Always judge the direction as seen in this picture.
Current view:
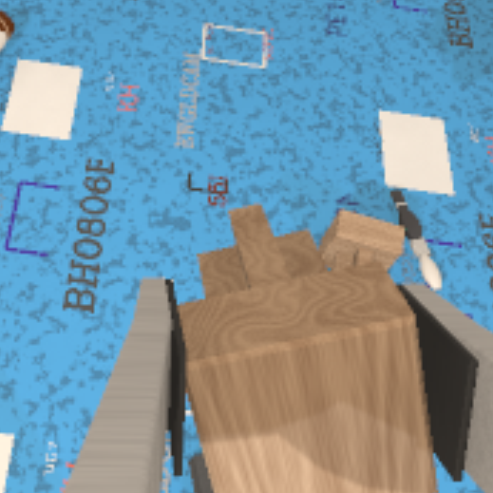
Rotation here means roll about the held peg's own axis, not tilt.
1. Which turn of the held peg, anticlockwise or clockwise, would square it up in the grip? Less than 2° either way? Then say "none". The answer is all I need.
Clockwise

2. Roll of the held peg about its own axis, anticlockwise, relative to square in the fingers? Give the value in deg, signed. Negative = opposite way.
15.8
